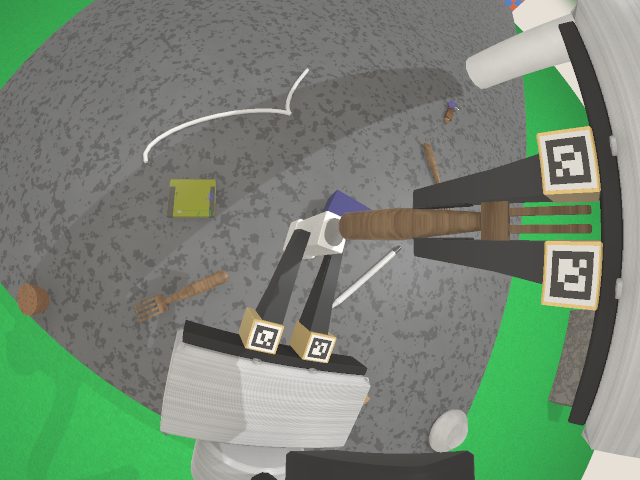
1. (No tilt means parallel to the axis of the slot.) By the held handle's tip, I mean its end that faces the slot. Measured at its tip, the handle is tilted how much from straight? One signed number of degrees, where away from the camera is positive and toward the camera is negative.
-6°
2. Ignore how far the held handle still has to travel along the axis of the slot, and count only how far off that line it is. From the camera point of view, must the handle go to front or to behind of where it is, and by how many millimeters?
To front, 3.8 mm
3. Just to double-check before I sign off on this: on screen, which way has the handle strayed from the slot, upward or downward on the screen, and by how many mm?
Upward, 1.9 mm
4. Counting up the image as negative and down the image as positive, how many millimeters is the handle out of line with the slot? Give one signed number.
-1.9 mm
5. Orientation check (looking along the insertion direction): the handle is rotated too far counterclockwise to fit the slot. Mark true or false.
True
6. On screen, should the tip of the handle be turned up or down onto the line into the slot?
down
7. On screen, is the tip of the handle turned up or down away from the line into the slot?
up
